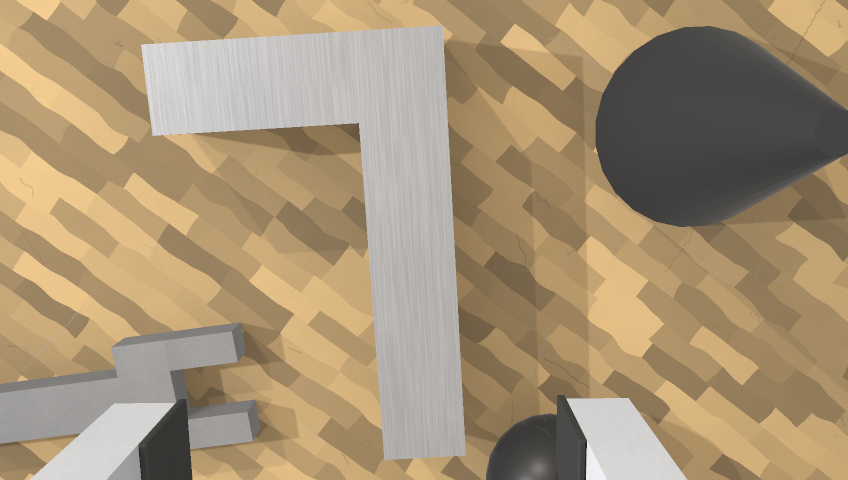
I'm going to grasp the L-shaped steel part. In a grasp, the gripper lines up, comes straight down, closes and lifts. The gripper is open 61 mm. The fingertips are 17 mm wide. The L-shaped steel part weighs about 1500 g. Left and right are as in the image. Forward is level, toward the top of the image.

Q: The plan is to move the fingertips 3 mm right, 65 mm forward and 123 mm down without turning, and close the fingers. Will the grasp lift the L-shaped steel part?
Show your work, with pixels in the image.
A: Open fingertips: (317, 85) and (503, 82)
Their height above the table: 18 mm
Way in: a finger hits the L-shaped steel part at (306, 110).
Answer: No.

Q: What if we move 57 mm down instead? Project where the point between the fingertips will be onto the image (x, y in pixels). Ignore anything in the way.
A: (391, 338)

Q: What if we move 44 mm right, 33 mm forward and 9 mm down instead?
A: (631, 240)

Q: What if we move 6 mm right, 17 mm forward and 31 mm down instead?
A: (414, 300)
